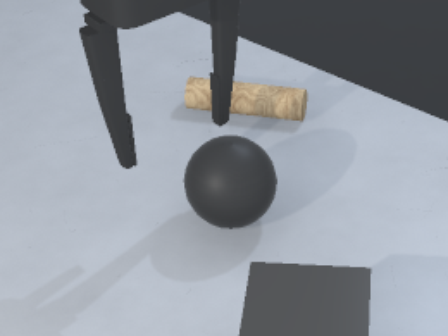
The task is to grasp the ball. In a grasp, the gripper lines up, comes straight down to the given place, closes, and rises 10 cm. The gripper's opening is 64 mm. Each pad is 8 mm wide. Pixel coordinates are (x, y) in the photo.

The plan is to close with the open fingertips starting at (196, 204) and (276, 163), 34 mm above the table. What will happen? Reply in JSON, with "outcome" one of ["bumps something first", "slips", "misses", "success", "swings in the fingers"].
{"outcome": "success"}
